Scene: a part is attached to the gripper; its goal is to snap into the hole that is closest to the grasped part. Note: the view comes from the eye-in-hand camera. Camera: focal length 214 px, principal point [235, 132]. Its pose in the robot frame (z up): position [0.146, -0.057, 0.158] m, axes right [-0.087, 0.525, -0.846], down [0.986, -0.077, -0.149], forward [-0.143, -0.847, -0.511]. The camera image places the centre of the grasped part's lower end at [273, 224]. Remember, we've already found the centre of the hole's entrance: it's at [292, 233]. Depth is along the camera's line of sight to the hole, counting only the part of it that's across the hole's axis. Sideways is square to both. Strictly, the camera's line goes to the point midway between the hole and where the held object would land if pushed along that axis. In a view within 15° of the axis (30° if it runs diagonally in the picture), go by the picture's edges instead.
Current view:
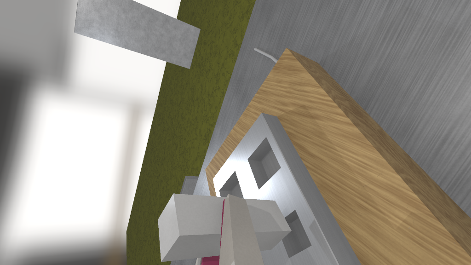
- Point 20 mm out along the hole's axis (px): [265, 237]
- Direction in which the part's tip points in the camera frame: [0.80, 0.23, 0.56]
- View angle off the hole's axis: 45 deg
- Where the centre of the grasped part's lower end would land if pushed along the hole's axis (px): [290, 223]
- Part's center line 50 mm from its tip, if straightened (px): [187, 232]
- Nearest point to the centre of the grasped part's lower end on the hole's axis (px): [274, 236]
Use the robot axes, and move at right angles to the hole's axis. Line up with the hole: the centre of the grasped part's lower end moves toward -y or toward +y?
+y
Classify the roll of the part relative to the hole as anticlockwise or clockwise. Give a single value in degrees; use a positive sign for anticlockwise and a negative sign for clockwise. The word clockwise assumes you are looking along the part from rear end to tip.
9
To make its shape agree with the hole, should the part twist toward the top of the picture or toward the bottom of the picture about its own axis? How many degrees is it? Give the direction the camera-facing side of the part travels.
Down, 9 deg
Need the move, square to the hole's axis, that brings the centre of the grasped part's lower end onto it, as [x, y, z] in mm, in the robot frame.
[5.6, 1.8, 0.0]
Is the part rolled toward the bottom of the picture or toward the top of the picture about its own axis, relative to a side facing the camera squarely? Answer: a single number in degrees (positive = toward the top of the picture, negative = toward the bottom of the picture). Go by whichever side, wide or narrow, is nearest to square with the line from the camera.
32
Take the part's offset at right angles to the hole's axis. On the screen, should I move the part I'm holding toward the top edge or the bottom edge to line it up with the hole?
bottom
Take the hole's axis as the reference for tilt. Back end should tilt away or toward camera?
away
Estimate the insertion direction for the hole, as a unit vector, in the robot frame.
[0.00, 0.00, -1.00]
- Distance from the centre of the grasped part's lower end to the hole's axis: 5.8 mm
